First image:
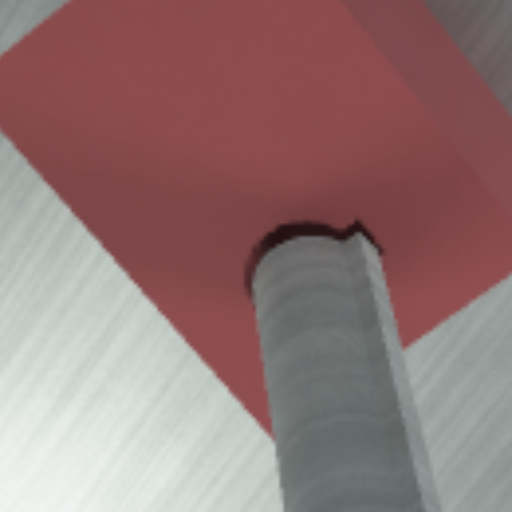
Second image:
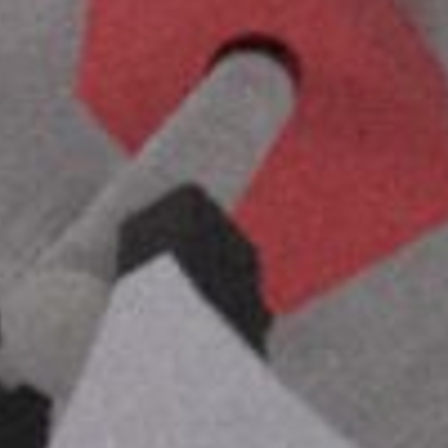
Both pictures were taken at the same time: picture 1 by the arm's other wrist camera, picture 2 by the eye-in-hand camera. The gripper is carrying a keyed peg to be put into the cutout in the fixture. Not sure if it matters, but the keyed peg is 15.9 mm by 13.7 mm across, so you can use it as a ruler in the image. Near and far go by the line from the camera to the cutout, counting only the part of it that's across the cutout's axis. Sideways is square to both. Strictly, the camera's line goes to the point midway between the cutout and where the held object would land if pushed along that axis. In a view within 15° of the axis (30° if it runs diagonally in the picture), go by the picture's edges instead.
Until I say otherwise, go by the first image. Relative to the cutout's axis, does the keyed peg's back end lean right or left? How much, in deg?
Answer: Right, 18°
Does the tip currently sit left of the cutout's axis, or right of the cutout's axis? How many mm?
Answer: Right, 0.3 mm
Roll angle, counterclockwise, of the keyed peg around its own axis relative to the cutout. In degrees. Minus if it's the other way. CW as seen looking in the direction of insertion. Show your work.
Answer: Across its tip, its midline runs from (259, 320) to (361, 246)
Matched to the cutout, that would run from (259, 320) to (361, 246)
So it's rolled about 0°
Answer: 0
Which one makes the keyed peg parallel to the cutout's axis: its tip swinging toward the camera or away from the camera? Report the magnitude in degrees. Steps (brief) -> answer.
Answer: Tip at (309, 283)
30 mm back along its center line: (339, 442)
If it were straight, that would be at (271, 379)
The difference has a component of 41.2 px away from the camera
At about 8.57 px/mm, that's 41.2 / 8.57 = 4.8 mm
Its back end leans asin(4.8 / 30) = 9° that way, so its tip points toward the camera
Answer: Away, 9°
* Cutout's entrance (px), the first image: (308, 280)
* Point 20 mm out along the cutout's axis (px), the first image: (284, 339)
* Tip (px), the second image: (249, 95)
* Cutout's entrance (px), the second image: (254, 76)
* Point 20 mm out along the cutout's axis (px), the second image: (259, 143)
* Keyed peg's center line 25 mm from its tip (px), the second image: (217, 139)
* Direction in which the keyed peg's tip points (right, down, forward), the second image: [0.22, -0.10, 0.97]
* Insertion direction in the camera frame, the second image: [0.00, -0.37, 0.93]
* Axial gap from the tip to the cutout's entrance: 4.2 mm
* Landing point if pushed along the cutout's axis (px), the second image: (248, 82)
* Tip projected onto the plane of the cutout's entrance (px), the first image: (314, 272)
